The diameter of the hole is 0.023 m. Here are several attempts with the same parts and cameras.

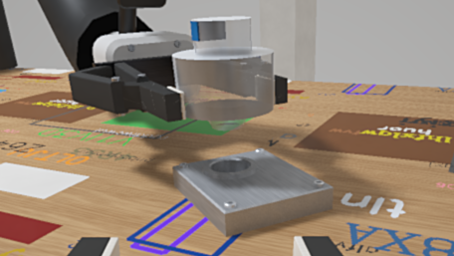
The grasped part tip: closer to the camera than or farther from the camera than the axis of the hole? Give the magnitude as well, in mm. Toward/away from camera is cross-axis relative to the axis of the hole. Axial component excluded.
0 mm

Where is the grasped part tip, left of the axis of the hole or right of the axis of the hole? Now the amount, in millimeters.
0 mm
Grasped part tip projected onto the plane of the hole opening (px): x=229, y=165
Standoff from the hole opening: 22 mm

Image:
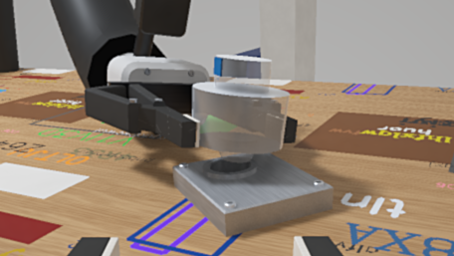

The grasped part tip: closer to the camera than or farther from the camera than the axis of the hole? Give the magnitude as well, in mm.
Farther, 2 mm

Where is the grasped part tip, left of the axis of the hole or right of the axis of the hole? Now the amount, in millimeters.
Right, 4 mm
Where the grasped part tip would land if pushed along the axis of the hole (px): x=236, y=163
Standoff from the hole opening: 3 mm
